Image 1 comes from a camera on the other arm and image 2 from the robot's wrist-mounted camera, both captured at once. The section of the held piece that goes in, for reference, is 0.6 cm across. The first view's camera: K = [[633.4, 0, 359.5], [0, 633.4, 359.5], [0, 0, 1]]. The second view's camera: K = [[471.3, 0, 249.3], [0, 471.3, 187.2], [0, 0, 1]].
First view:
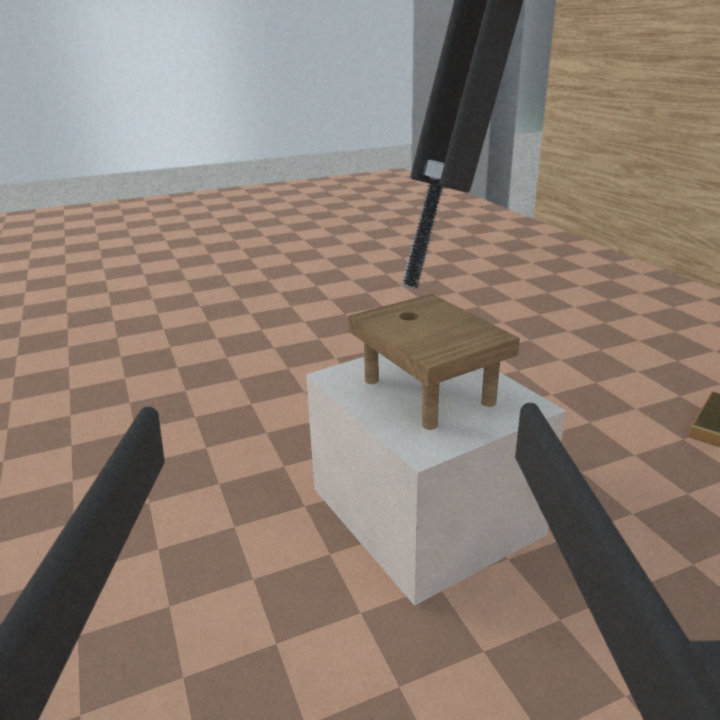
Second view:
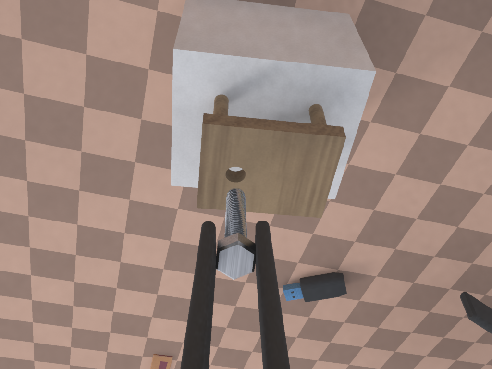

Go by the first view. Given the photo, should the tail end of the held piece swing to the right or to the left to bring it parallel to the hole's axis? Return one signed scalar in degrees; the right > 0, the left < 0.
-14
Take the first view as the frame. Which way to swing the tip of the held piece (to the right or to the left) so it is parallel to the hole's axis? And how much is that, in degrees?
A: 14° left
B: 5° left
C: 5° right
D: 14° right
D
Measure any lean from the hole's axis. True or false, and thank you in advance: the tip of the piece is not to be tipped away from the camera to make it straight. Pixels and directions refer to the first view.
False
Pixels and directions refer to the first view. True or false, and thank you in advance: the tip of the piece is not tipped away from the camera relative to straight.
True
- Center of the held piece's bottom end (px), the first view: (409, 286)
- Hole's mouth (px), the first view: (408, 316)
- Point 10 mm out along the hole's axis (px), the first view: (409, 288)
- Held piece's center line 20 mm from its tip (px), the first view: (425, 225)
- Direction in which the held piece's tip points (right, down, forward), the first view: [-0.23, 0.93, 0.28]
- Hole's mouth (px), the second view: (235, 174)
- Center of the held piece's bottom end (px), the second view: (235, 196)
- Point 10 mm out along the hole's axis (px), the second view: (235, 194)
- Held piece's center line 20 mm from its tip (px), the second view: (235, 225)
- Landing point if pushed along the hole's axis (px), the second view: (236, 174)
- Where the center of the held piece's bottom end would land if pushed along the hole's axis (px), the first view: (409, 316)
